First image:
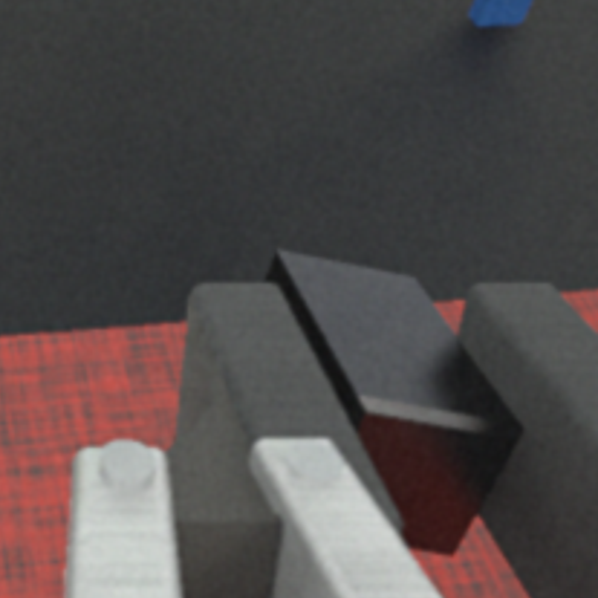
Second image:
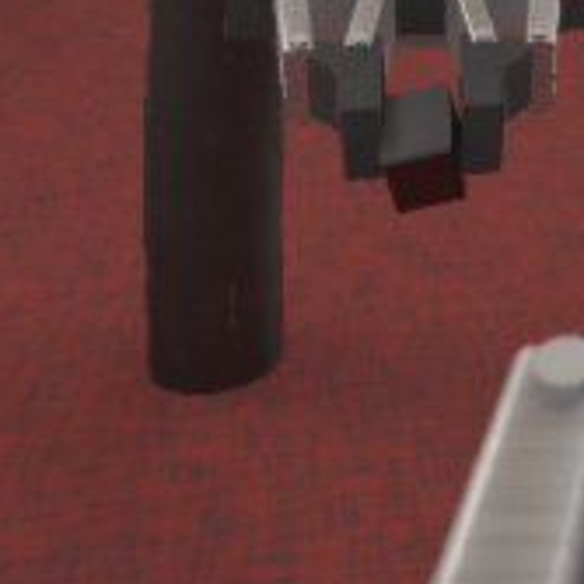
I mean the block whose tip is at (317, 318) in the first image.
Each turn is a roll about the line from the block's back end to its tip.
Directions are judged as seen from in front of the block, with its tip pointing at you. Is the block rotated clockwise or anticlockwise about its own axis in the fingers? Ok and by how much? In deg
anticlockwise, 13 degrees
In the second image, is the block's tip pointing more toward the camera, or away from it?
toward
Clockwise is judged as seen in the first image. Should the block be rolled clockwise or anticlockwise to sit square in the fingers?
anticlockwise
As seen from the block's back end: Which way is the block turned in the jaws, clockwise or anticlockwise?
clockwise
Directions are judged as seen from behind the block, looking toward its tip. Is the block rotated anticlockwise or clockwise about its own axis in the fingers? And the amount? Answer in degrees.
clockwise, 13 degrees
